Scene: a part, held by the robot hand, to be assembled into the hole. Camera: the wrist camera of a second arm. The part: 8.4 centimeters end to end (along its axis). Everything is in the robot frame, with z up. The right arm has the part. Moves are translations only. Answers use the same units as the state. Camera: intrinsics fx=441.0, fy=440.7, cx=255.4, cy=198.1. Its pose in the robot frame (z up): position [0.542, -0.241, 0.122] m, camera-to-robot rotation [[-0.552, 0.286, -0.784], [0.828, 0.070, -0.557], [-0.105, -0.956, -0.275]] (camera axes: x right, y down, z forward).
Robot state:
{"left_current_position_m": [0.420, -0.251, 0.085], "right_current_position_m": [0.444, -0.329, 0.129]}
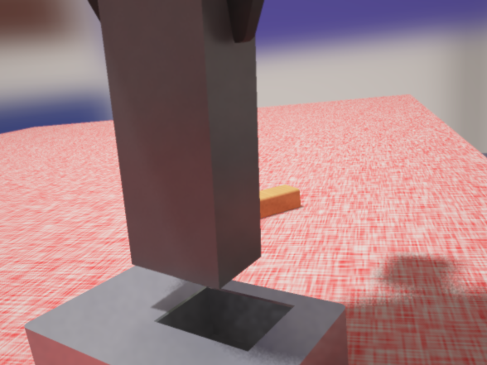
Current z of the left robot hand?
0.085

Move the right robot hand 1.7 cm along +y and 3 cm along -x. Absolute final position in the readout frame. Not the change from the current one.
[0.414, -0.312, 0.129]
